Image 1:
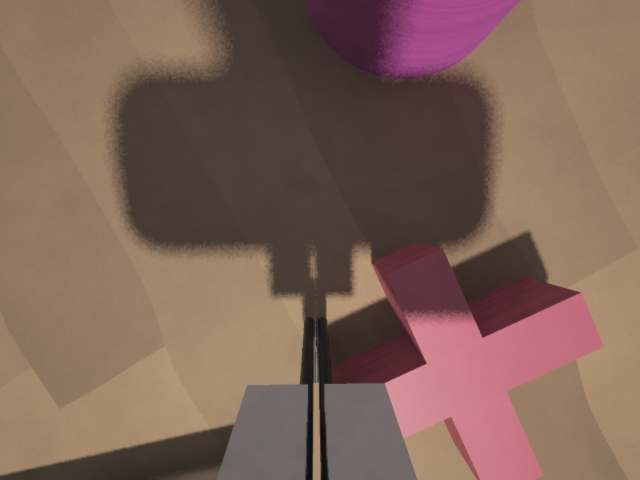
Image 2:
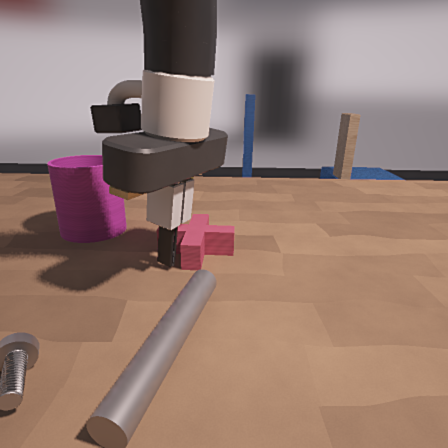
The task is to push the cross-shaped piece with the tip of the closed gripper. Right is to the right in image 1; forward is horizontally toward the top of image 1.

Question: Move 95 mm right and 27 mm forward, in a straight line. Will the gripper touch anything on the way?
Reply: Yes.
